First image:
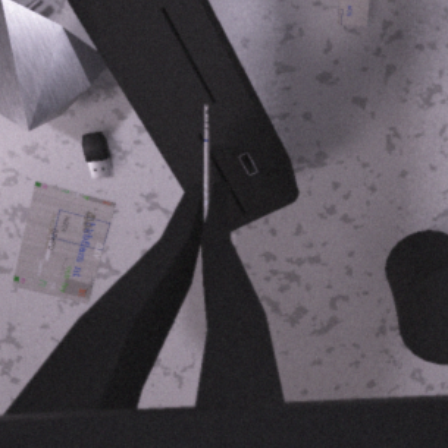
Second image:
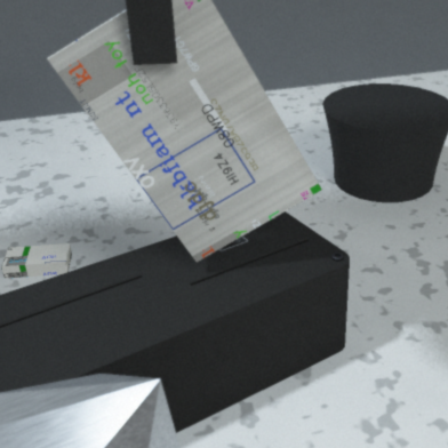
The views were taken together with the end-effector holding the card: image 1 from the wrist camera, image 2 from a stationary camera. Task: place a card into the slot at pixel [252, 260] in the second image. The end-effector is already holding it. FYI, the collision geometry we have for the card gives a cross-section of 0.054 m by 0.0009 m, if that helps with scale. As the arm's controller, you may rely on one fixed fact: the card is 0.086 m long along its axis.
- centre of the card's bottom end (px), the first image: (209, 196)
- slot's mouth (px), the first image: (223, 176)
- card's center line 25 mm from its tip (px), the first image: (208, 196)
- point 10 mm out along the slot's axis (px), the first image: (221, 184)
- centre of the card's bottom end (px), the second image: (259, 226)
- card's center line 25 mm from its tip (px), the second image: (223, 171)
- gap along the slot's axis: 18.3 mm
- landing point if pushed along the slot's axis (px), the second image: (260, 267)
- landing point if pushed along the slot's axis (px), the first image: (213, 179)

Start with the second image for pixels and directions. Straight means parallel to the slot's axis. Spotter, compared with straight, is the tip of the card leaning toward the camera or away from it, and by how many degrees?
Toward the camera, 4°

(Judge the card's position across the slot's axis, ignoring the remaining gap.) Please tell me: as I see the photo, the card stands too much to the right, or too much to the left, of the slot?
Too much to the right

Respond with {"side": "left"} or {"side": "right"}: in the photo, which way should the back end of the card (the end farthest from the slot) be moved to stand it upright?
{"side": "right"}

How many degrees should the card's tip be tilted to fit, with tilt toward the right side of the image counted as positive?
-29°

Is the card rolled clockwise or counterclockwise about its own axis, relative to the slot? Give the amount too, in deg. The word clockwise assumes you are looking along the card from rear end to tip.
26° clockwise

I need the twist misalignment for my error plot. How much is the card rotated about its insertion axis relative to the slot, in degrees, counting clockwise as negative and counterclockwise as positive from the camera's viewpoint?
-26°

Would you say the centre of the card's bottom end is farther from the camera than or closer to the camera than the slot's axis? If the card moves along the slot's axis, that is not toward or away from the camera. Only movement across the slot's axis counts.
closer

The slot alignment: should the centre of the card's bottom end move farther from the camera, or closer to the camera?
farther
